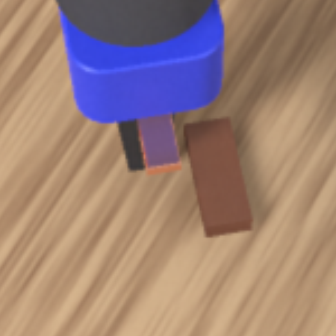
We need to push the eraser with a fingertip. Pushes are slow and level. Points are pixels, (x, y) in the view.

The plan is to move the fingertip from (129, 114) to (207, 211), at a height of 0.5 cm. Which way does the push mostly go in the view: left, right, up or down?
down

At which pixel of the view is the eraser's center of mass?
(217, 176)

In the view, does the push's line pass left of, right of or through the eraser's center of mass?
Left of it

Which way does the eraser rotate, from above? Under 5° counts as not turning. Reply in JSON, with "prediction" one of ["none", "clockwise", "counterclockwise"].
{"prediction": "counterclockwise"}
